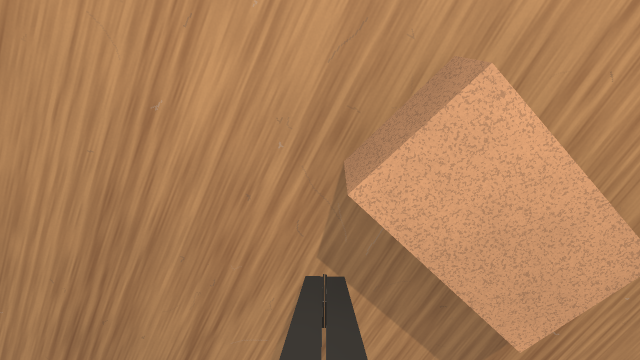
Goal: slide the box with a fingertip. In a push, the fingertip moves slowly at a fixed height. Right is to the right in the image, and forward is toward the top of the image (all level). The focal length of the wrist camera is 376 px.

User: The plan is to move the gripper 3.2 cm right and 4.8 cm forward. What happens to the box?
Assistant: It slides, and turns clockwise by about 25° (seen from above).
